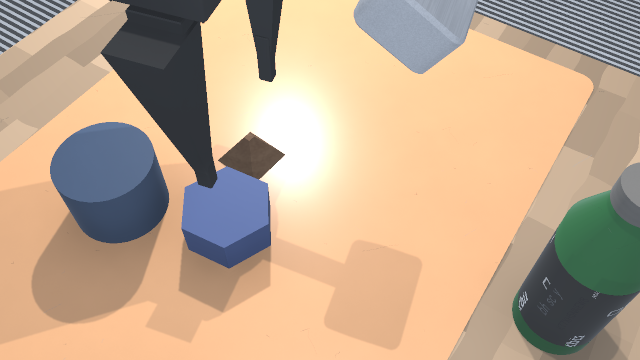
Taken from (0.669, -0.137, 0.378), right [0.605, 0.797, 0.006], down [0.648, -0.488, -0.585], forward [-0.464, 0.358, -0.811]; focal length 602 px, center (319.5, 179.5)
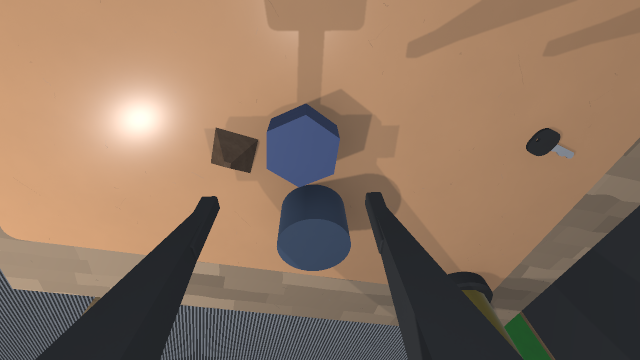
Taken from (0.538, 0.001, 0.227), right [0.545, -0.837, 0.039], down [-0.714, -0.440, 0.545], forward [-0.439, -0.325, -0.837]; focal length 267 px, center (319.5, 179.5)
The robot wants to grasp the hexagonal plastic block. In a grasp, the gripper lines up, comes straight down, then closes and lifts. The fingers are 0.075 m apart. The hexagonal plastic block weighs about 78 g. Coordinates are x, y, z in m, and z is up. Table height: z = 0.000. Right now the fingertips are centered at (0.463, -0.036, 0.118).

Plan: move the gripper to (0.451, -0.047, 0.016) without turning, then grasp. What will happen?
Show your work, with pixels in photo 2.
Open fingertips: (258, 144) and (345, 142)
Their height above the table: 0.016 m
Way in: clear.
The fingers overlap it by 0.013 m from their tips.
Width at the pads: 0.059 m
Once gripped, the pads press on it about 5° from head-on.
Weight: about 78 g
Center of mass: (302, 146), 0.003 m horizontally from the middle of where it's gripped
The pads can hold that.
Answer: It's held firmly, and lifts cleanly.

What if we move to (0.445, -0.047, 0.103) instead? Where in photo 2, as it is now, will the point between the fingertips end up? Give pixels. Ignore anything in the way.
(294, 212)

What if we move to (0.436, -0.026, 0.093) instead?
(259, 199)
